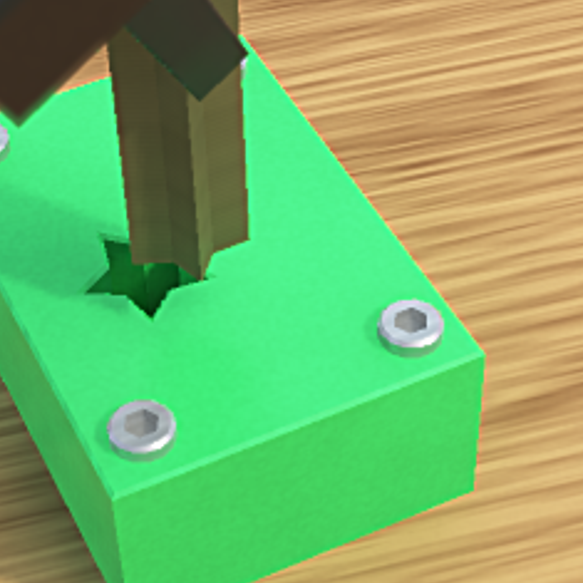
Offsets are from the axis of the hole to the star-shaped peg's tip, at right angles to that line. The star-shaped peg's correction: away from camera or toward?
Away from the camera.
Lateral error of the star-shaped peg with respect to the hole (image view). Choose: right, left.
Right
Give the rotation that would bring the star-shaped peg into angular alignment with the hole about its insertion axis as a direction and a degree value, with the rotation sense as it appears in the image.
clockwise 7 deg
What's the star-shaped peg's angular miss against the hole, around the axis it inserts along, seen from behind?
7 degrees counterclockwise
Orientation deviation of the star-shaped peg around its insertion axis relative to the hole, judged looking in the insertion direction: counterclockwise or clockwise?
counterclockwise
